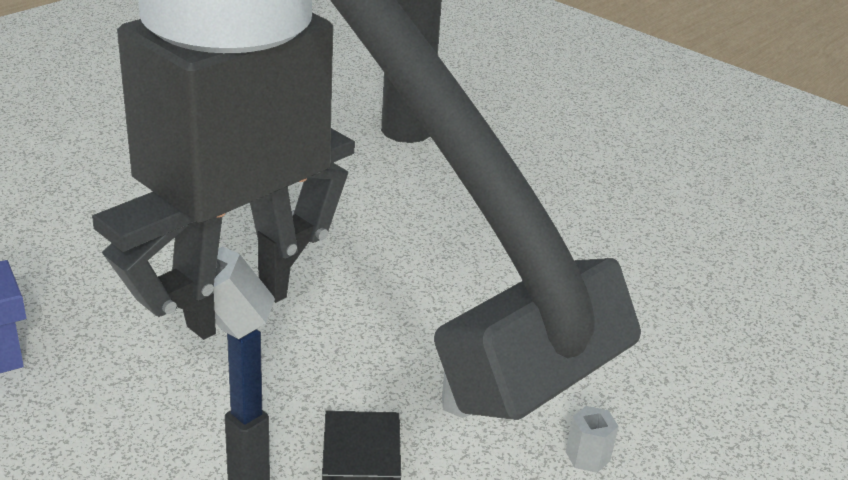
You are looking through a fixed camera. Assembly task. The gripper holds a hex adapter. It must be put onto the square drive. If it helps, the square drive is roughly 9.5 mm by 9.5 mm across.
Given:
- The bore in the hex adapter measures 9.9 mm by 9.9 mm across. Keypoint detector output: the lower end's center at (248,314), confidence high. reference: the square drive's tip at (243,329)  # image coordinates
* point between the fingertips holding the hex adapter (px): (237,311)
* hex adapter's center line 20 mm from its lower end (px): (219,280)
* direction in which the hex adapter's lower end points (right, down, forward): [0.42, 0.67, 0.61]
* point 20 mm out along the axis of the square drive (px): (242,287)
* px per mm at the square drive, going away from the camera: 1.7
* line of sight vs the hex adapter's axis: 54.5 deg
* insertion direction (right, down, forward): [-0.07, 0.83, 0.56]
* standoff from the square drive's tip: 9.0 mm
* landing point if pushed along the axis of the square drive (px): (249,333)
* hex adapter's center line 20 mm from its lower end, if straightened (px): (247,271)
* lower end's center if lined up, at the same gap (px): (243,310)
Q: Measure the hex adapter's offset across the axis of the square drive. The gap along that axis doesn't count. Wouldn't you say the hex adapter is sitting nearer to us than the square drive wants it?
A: Yes
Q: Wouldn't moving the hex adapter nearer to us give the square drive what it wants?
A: No
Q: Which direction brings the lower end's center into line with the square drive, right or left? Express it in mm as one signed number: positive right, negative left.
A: -2.0
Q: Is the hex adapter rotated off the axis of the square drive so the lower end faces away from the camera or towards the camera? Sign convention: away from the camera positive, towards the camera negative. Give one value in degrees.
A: 3.5
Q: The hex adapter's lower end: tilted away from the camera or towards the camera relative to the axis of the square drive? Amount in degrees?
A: away, 3.5 deg
